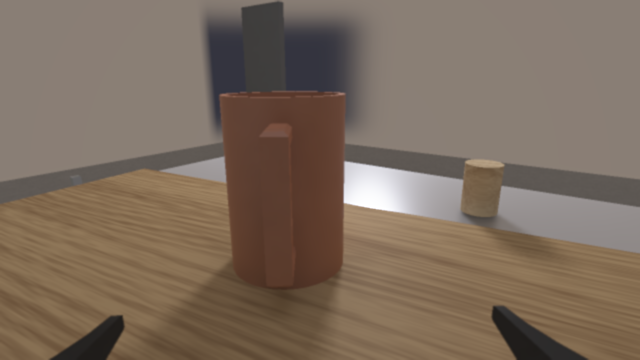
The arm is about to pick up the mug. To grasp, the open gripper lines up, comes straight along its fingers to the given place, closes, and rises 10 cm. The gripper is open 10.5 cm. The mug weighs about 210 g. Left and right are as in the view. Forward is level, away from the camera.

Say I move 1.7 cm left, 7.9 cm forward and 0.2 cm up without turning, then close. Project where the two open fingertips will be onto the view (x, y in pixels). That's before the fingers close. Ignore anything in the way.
[174, 213] and [386, 209]

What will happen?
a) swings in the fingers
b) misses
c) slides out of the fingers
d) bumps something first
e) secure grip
e

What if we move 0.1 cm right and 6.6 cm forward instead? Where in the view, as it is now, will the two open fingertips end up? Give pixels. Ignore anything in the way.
[201, 226] and [428, 222]

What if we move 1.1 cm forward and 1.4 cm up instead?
[135, 258] and [481, 251]

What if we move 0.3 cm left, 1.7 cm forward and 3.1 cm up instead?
[126, 197] and [468, 192]

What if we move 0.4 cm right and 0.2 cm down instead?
[139, 327] and [505, 317]
